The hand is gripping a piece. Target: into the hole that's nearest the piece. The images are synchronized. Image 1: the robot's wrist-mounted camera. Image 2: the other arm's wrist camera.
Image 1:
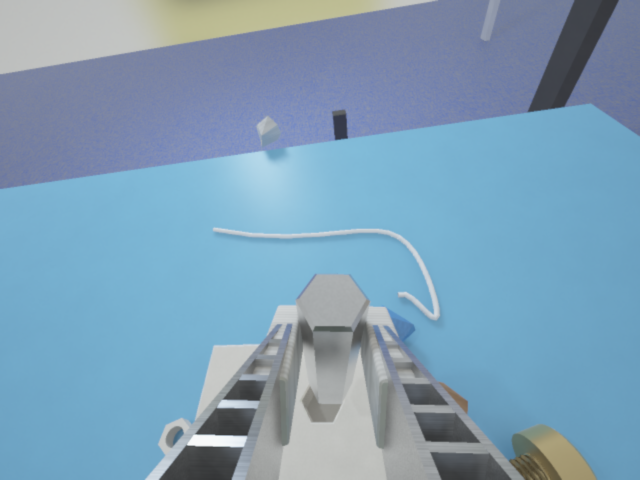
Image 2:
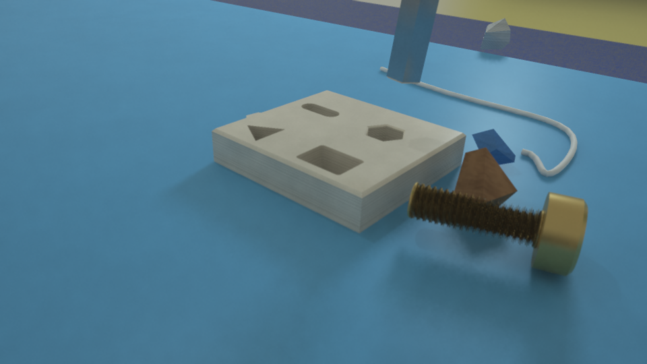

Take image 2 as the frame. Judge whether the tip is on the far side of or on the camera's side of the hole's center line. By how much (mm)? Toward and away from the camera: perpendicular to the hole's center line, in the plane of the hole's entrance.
camera's side, 5 mm
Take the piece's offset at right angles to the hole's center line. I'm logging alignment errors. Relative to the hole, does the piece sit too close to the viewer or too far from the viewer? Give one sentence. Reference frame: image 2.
It sits too close to the viewer.
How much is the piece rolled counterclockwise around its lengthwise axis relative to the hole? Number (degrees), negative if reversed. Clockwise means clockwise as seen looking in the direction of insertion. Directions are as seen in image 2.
0
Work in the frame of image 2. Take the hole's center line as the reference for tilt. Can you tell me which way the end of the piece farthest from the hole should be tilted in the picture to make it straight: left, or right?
Left
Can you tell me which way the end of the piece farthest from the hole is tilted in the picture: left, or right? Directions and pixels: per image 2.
Right
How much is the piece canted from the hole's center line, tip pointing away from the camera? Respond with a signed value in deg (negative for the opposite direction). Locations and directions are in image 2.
+3
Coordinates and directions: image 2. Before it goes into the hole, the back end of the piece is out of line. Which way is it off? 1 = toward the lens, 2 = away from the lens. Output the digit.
1
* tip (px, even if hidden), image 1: (330, 383)
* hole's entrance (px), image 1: (322, 400)
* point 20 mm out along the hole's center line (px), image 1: (318, 392)
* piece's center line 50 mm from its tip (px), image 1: (331, 347)
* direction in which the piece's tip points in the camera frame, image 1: [0.02, 0.66, 0.75]
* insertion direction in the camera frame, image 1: [0.12, 0.65, 0.75]
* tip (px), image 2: (403, 77)
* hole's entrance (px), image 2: (385, 132)
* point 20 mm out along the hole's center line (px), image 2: (388, 103)
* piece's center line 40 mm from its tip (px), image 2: (417, 11)
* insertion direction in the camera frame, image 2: [-0.04, 0.88, 0.48]
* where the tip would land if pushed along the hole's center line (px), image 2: (396, 136)
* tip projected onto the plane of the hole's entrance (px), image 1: (336, 400)
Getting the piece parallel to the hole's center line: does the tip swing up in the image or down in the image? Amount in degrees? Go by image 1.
up, 1°
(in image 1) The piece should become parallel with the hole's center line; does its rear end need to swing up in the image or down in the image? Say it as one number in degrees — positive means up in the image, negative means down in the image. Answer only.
-1
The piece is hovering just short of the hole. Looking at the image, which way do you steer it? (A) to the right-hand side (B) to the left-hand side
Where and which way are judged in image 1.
B
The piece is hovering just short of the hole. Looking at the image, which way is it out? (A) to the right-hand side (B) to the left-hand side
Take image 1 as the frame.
A
